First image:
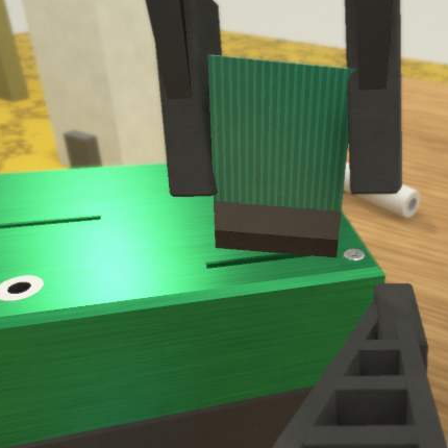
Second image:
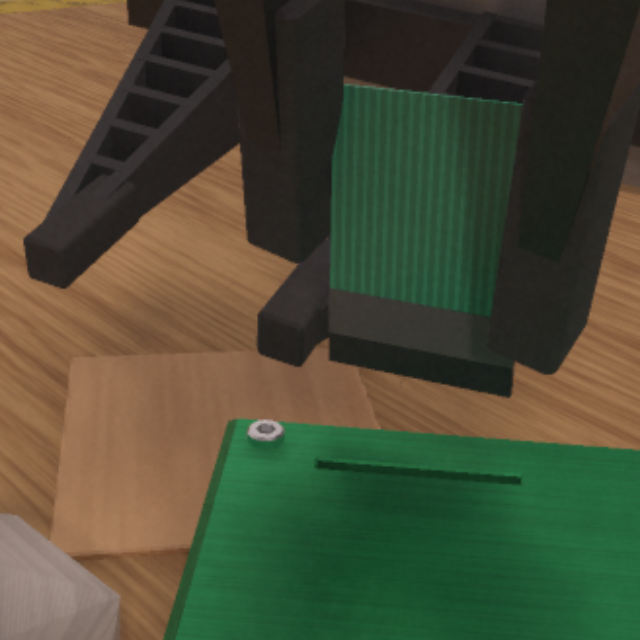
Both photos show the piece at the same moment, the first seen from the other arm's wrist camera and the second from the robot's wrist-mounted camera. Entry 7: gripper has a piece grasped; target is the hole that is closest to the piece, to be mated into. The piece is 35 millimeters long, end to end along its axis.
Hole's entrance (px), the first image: (264, 258)
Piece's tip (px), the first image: (276, 251)
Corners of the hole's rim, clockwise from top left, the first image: (207, 263), (317, 249), (319, 254), (207, 267)
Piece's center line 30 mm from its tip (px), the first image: (281, 95)
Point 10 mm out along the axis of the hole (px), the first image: (264, 217)
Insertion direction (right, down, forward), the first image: [-0.06, 0.86, 0.51]
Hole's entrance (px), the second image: (419, 471)
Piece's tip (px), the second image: (417, 376)
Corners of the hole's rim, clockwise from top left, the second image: (318, 458), (520, 474), (522, 483), (316, 467)
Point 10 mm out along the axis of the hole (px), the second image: (426, 397)
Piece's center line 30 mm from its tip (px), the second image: (429, 141)
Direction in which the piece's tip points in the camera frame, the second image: [-0.01, 0.92, 0.40]
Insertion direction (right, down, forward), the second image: [-0.05, 0.91, 0.40]
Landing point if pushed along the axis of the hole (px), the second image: (413, 428)
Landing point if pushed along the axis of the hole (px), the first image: (276, 282)
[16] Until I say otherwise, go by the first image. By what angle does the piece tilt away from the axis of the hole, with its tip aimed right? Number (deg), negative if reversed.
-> -1.9
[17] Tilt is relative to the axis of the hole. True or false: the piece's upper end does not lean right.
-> false
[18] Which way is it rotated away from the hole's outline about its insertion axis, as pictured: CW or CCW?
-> CW
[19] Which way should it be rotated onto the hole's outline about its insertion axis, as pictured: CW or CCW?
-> CCW
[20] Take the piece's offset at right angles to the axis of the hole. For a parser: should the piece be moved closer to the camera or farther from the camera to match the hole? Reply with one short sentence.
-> It should be moved farther from the camera.
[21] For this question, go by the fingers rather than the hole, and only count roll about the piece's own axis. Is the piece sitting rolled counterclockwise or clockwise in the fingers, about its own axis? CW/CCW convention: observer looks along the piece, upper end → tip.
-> Counterclockwise
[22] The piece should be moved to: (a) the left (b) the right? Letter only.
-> a
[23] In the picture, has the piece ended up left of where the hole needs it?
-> No
